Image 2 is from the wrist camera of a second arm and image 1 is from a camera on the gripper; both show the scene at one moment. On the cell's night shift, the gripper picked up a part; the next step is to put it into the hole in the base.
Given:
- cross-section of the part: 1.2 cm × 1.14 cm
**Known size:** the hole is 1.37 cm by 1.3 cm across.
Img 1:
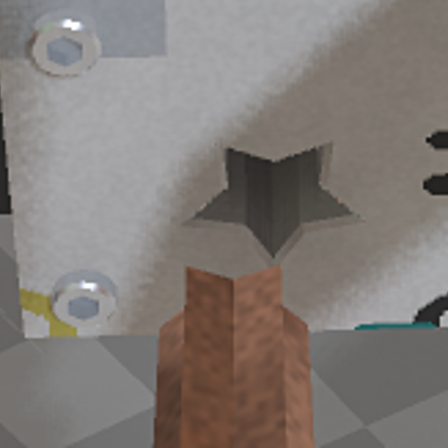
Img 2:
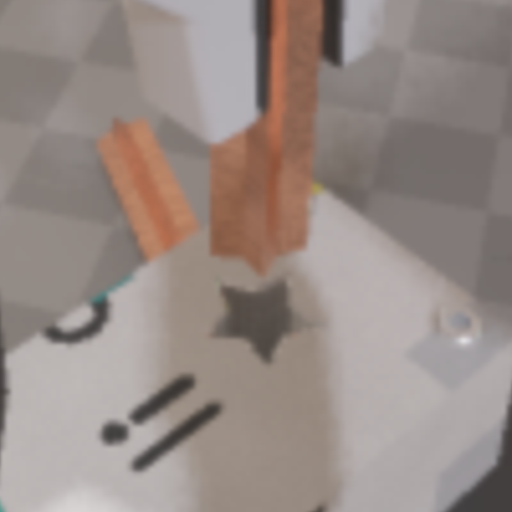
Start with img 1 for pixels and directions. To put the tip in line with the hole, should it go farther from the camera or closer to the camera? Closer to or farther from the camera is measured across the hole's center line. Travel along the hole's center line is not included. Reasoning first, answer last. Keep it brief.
Img 1: tip at [233, 309], hole at [273, 201]
Img 2: tip at [256, 241], hole at [260, 314]
Let g be the gap along the axis, d the offset away from img 1's camera, and s the offset to the right in img 1
s ≈ -3.4 mm
In img 1 it looks 8.1 mm out along the axis: 0.72 g + 0.69 d + 0.01 s = 8.1
In img 2 it looks -0.8 mm across the axis (right is positive): -0.72 d - 0.7 s = -0.8
Solving: g = 7.1 mm, d = 4.4 mm
Answer: Closer
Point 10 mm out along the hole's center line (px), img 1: [276, 299]
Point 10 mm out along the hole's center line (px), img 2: [262, 258]
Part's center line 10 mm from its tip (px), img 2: [258, 181]
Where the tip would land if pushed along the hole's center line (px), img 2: [255, 281]
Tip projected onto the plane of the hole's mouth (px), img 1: [233, 240]
